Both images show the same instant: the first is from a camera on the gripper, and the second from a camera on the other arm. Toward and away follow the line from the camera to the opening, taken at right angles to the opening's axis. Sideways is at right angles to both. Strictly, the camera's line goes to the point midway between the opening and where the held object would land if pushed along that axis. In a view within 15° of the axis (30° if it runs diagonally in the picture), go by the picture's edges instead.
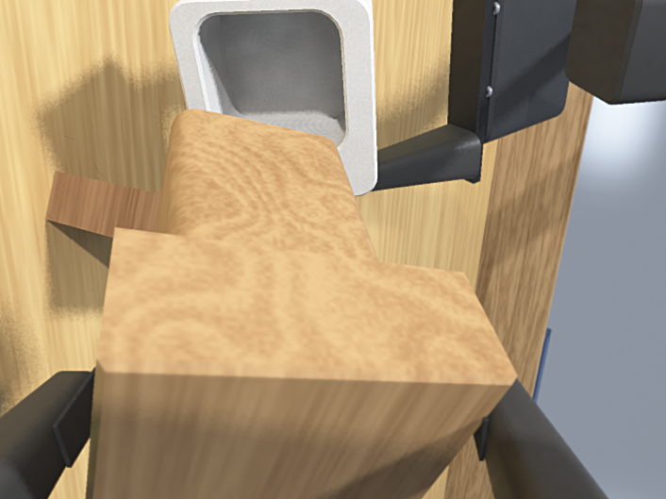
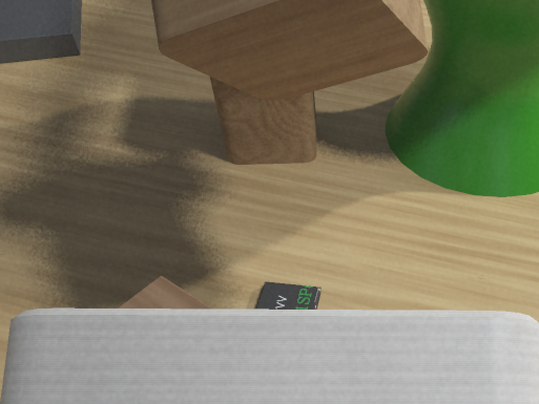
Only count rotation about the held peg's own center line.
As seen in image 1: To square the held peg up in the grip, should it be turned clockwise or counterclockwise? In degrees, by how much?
counterclockwise, 21°

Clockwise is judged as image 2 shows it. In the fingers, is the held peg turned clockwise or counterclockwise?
counterclockwise

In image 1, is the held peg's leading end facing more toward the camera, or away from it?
away

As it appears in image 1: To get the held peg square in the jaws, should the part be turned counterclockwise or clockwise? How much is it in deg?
counterclockwise, 21°
